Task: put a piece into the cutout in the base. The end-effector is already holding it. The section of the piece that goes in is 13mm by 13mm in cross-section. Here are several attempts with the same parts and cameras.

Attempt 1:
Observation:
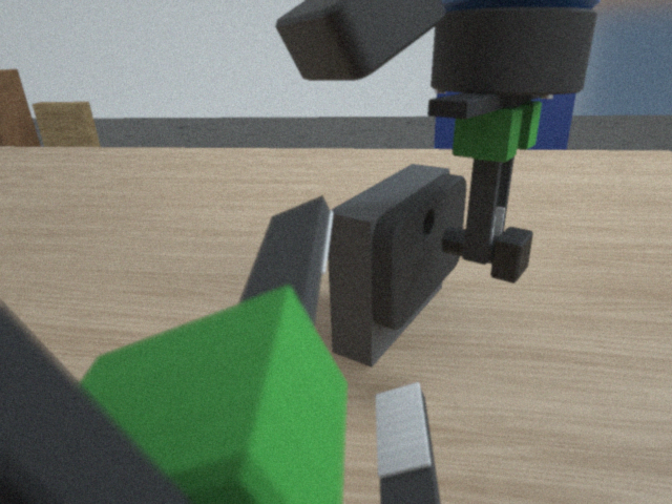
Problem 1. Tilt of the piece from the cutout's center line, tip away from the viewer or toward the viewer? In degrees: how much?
2.6° away
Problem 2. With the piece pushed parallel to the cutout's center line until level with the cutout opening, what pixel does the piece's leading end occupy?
(427,235)

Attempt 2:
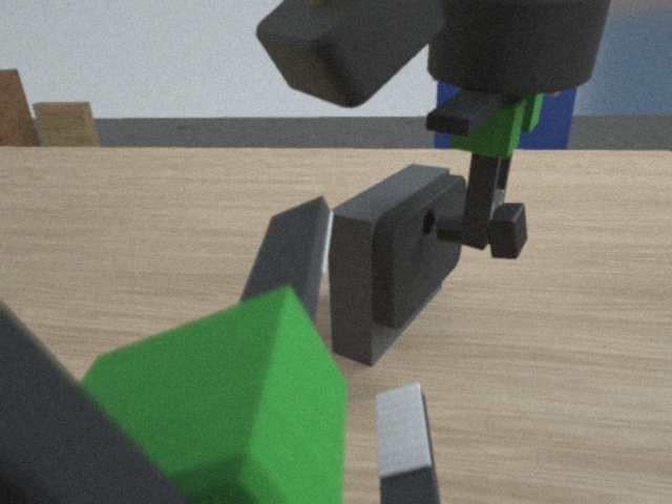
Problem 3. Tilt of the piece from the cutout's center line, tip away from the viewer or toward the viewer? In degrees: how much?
4.3° away
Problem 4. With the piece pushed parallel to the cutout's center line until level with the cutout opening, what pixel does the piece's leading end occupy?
(427,225)

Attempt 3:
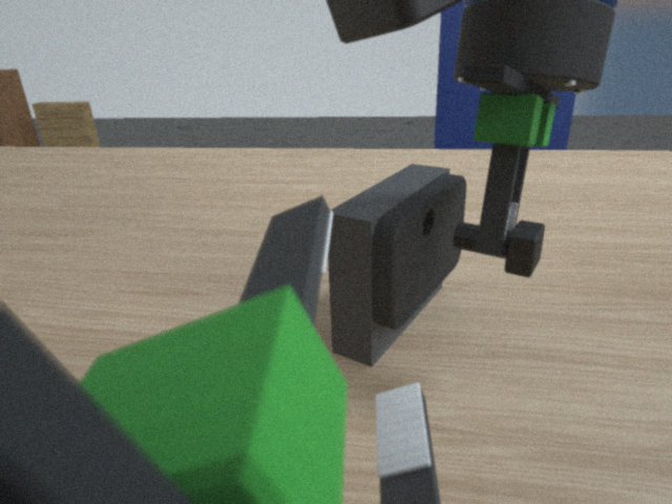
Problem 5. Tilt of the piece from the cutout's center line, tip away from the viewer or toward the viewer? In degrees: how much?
0.0°
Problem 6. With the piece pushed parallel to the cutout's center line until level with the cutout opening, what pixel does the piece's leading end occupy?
(430,229)

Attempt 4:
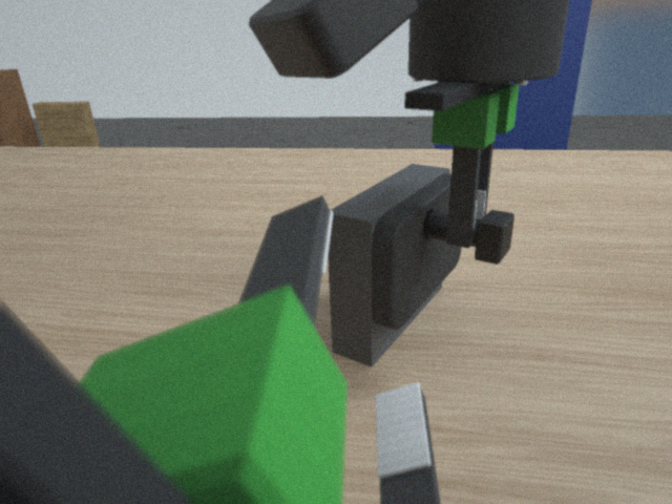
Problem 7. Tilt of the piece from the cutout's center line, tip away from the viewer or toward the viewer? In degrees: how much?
0.0°
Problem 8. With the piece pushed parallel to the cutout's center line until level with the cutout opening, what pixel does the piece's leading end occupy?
(429,223)

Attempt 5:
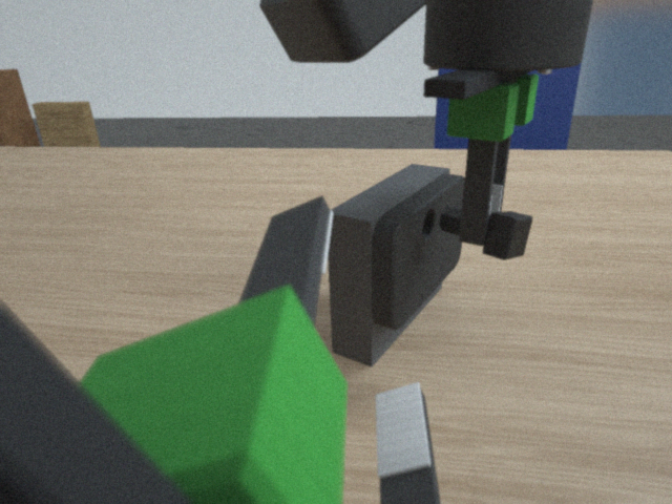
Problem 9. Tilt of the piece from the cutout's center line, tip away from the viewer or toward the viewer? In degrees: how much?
11.2° away
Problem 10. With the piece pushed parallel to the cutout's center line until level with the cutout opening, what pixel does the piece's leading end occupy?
(430,215)

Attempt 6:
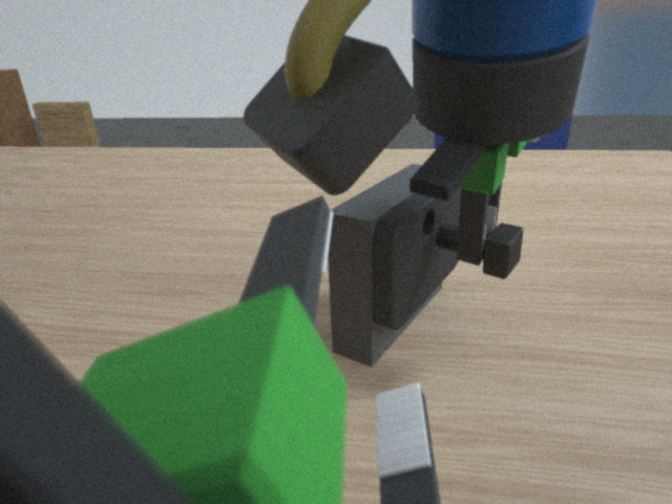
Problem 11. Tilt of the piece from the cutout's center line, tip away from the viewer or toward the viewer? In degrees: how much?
4.1° away
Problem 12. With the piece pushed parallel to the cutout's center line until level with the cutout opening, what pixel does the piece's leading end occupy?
(432,233)

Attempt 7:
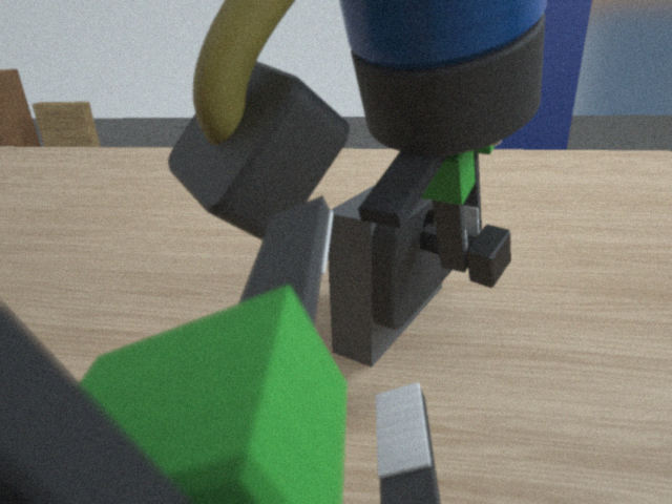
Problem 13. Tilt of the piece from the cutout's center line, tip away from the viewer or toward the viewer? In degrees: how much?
6.8° away
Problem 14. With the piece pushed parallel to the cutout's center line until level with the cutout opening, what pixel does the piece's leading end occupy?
(418,235)
